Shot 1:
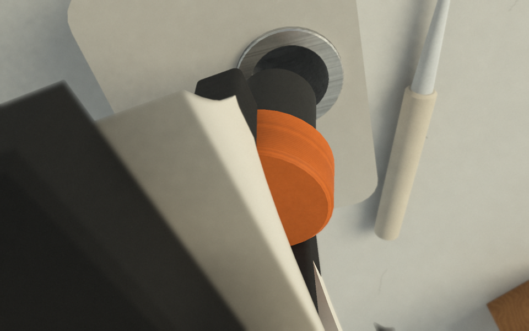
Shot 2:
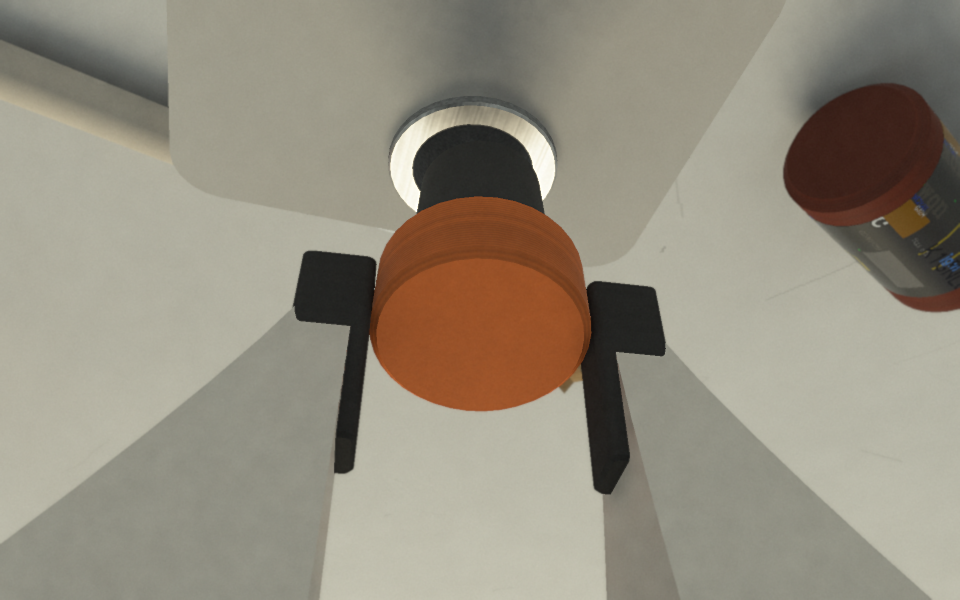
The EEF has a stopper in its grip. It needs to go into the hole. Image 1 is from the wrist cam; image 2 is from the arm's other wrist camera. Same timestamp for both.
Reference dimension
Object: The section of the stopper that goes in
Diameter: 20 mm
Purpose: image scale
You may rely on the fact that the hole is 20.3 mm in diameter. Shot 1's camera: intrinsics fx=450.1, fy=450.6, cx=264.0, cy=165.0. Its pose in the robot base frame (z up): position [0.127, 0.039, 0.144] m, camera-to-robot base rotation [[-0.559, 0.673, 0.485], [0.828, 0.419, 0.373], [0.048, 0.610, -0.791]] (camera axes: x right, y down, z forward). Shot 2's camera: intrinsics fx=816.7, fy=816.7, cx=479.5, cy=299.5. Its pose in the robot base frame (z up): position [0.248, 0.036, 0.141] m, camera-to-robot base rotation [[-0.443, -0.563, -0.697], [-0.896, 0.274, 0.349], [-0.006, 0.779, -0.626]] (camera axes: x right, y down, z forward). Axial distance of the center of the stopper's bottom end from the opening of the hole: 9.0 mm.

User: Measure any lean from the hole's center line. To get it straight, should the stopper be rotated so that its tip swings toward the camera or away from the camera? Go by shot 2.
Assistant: Toward the camera

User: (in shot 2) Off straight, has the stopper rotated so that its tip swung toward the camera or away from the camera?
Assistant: Away from the camera

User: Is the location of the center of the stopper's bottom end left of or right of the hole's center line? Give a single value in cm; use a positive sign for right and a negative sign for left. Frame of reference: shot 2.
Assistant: 0.13

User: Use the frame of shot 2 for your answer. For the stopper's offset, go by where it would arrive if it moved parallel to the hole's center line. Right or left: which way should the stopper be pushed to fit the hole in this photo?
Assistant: It should be pushed to the left.

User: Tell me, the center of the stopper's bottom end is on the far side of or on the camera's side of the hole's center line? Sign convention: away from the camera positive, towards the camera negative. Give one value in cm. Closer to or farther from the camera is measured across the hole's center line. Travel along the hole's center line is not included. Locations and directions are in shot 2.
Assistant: -0.36

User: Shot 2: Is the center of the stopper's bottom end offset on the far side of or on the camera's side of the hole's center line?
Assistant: camera's side
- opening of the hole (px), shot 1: (289, 82)
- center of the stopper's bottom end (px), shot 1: (277, 102)
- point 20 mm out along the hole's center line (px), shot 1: (298, 124)
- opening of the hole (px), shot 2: (472, 172)
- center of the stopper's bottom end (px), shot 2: (480, 194)
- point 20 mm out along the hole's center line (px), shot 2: (471, 261)
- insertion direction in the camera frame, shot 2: [0.01, -0.78, 0.63]
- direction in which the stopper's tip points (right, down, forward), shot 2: [0.00, -0.64, 0.77]
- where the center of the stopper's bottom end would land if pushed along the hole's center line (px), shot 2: (480, 155)
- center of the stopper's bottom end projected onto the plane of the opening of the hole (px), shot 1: (275, 85)
